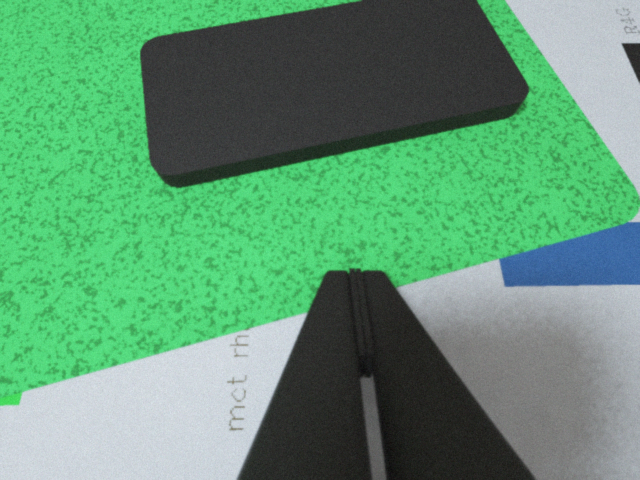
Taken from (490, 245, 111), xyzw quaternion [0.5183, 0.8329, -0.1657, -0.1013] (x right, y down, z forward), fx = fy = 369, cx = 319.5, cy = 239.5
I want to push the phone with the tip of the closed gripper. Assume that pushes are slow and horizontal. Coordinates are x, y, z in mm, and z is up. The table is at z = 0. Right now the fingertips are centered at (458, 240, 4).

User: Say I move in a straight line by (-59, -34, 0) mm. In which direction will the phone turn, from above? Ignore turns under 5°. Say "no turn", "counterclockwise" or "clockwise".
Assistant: no turn
